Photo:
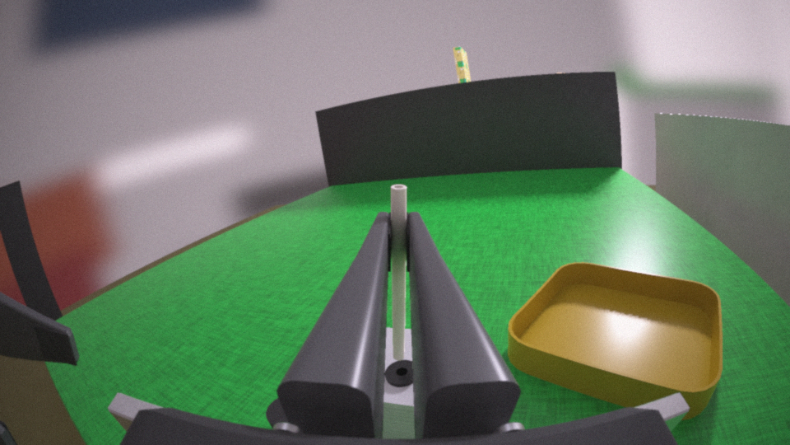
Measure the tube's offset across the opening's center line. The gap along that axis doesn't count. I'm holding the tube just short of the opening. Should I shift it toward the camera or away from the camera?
I should shift it toward the camera.
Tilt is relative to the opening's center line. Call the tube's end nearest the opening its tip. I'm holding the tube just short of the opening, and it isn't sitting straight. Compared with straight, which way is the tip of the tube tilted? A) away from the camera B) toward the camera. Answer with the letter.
A
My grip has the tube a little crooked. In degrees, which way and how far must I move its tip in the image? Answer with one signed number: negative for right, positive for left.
-9°
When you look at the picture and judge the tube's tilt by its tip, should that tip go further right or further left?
The tip should go further right.
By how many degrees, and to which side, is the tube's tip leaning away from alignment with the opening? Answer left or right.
9 degrees, left
